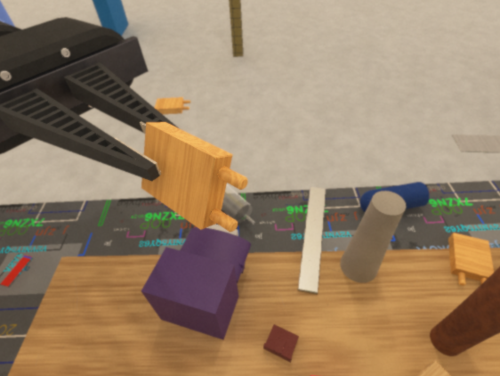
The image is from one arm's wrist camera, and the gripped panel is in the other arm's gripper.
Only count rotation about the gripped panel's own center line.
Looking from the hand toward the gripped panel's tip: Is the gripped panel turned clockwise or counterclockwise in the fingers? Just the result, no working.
counterclockwise
